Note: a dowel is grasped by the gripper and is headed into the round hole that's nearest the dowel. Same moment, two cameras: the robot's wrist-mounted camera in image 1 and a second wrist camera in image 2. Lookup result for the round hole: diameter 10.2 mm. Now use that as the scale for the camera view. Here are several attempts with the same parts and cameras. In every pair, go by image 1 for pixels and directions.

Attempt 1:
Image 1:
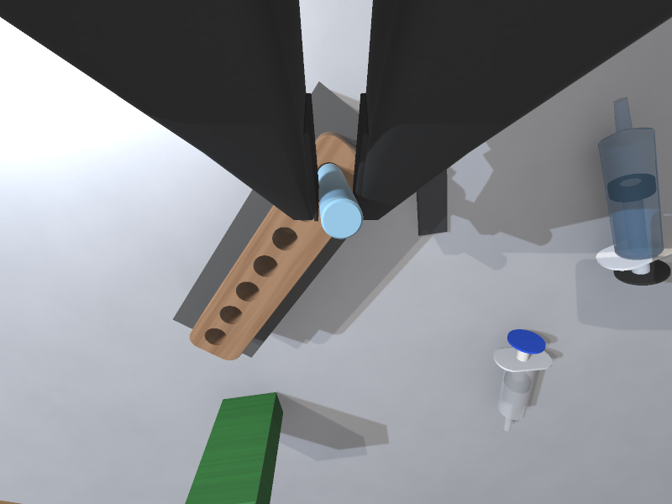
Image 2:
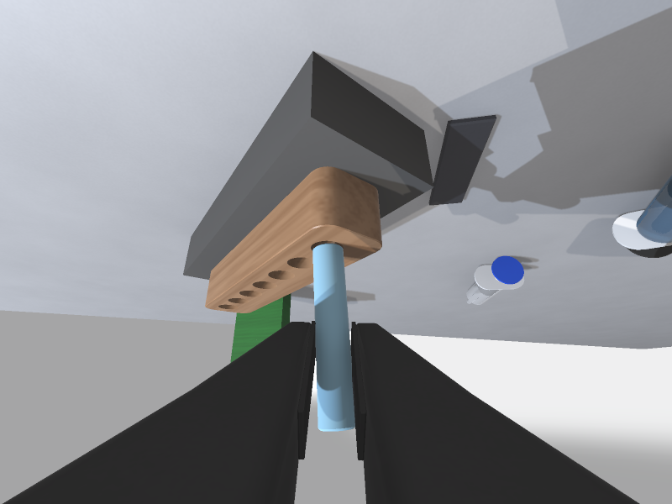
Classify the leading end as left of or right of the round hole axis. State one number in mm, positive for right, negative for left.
+0.2
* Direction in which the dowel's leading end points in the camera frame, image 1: [-0.08, -0.42, 0.90]
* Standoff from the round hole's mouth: 0.4 mm

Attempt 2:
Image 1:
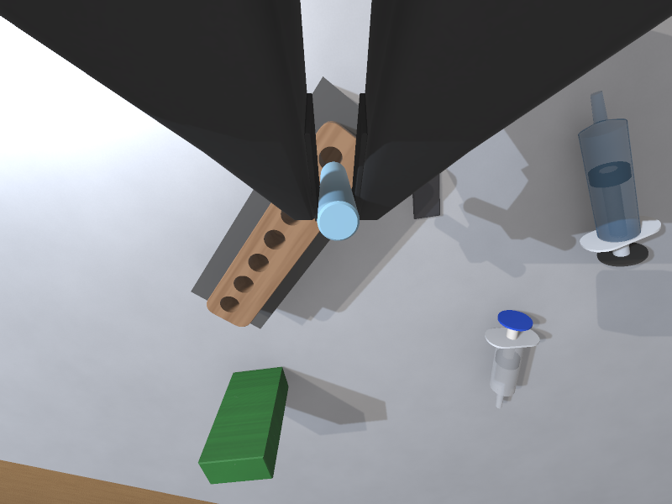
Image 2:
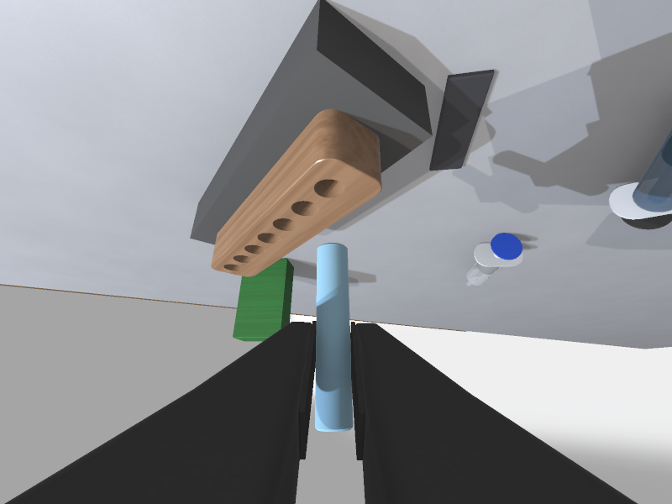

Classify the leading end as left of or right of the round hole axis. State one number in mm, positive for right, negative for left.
+1.4
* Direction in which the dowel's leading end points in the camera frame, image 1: [-0.03, -0.45, 0.89]
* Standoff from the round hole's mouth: 20.2 mm

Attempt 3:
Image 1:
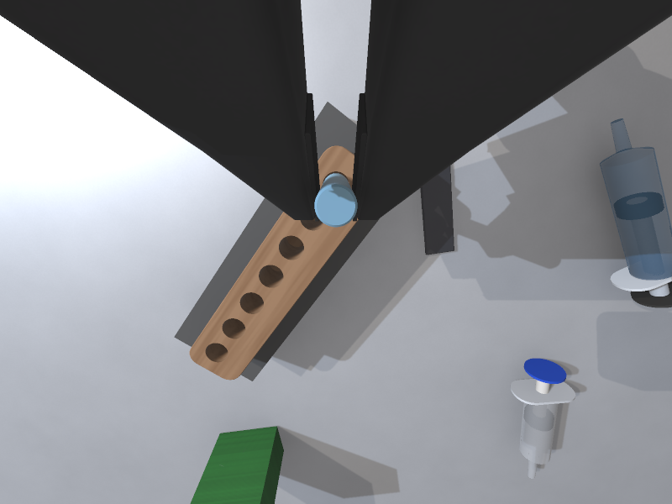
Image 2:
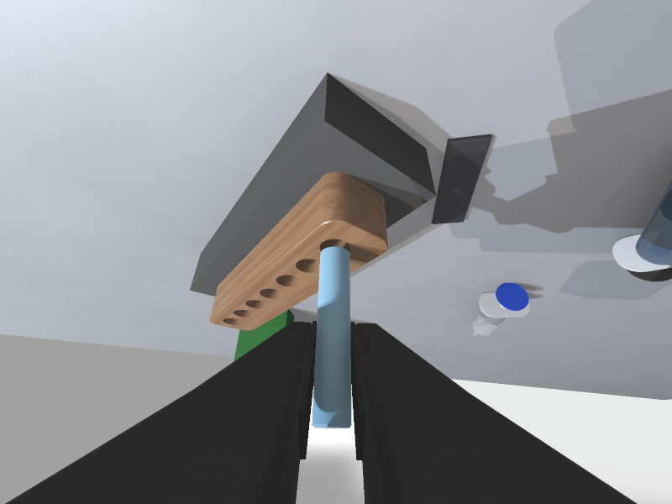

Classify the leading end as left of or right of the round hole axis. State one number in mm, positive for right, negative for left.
0.0
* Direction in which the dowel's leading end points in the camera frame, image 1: [0.00, -0.30, 0.95]
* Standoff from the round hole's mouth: 1.9 mm
